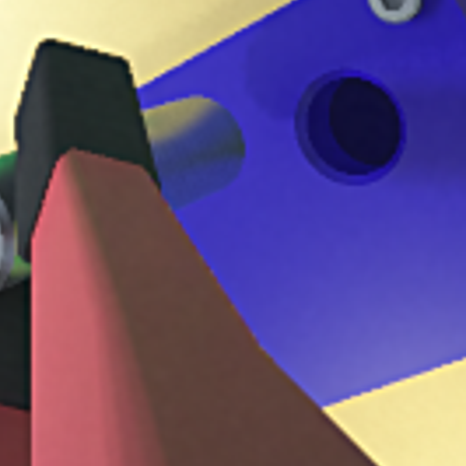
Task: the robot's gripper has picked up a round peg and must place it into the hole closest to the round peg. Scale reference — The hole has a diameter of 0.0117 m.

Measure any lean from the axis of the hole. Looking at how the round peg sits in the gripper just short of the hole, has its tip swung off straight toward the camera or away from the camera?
Its tip has swung 3° away from the camera.
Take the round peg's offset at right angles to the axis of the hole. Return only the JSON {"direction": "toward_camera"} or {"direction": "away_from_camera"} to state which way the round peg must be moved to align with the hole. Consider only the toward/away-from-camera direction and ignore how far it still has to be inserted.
{"direction": "toward_camera"}
